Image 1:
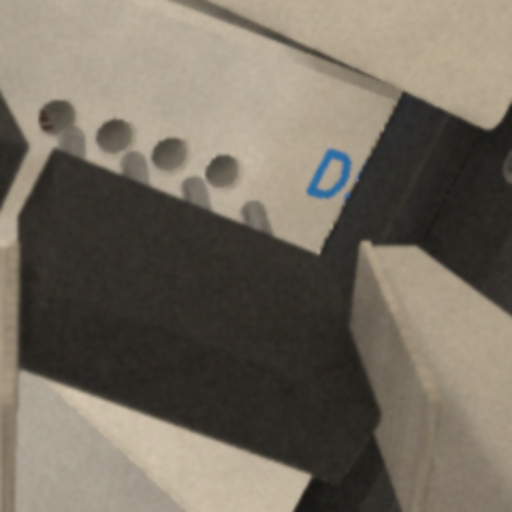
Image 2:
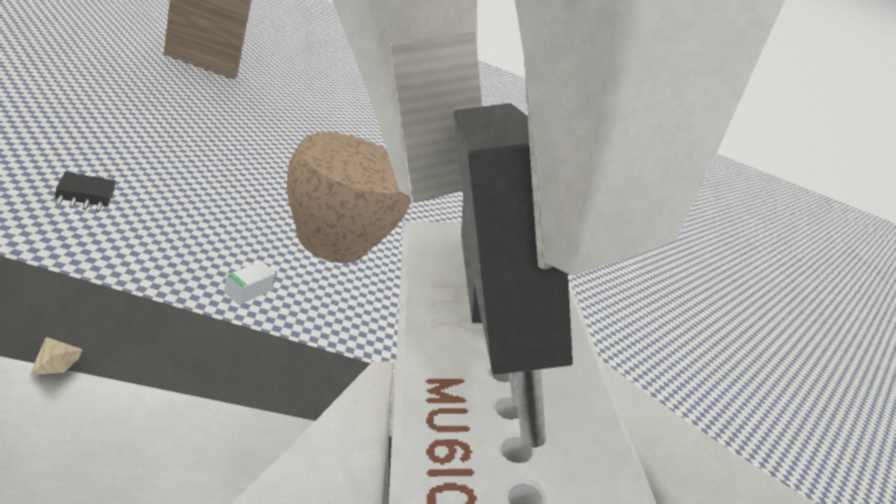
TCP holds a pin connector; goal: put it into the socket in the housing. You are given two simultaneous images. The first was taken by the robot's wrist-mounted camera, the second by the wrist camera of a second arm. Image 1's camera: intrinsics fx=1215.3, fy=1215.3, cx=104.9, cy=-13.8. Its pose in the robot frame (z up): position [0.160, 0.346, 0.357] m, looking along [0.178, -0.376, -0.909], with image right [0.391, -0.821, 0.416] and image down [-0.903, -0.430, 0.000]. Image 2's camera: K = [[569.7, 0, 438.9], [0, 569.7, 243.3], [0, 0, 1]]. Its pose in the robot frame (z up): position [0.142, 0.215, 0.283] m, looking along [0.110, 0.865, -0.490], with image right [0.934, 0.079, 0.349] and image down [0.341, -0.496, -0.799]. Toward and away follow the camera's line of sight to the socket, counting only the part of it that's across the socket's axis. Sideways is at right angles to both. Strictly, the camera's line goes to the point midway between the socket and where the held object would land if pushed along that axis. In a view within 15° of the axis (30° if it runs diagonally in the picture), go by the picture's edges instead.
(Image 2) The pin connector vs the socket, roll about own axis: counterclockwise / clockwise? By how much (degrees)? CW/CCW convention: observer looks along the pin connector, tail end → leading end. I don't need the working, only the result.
0°

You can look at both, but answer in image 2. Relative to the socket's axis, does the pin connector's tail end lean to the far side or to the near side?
Far side

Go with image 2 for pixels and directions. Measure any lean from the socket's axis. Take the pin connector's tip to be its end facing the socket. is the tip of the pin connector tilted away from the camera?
no

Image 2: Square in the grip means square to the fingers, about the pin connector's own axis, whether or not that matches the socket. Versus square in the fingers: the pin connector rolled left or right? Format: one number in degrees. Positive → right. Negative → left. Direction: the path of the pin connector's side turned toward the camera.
-24

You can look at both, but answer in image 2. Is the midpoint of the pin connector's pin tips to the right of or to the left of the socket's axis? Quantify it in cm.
0.0 cm

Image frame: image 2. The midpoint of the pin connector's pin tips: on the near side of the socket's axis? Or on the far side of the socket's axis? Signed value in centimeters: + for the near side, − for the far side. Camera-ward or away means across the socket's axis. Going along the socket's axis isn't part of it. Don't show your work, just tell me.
0.0

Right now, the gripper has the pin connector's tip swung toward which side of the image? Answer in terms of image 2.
Right

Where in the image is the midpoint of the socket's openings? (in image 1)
(143, 147)

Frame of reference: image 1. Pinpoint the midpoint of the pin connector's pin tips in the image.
(163, 175)

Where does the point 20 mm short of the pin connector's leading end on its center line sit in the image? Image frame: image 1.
(181, 273)

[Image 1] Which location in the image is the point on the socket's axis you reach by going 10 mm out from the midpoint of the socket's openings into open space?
(170, 183)

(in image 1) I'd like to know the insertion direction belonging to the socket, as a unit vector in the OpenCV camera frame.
[-0.28, -0.30, 0.91]

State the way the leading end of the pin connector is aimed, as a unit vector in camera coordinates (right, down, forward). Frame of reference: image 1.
[-0.05, -0.36, 0.93]

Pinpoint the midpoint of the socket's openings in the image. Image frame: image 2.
(513, 425)

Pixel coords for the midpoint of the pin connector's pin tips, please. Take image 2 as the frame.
(519, 384)

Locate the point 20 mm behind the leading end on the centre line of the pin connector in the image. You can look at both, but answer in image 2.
(507, 257)

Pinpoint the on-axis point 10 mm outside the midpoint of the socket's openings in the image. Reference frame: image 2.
(519, 377)

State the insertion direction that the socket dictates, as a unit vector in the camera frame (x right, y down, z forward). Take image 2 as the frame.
[-0.03, 0.86, 0.52]

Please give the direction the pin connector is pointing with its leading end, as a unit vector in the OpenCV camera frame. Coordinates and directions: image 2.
[0.13, 0.93, 0.34]

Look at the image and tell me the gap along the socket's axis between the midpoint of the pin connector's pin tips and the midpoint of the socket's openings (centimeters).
0.8

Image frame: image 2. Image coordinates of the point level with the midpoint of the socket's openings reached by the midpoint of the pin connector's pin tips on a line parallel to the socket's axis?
(513, 424)

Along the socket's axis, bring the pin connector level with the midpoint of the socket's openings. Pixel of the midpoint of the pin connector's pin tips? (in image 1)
(141, 145)

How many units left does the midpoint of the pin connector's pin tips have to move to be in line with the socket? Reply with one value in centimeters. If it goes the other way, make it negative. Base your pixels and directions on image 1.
0.0
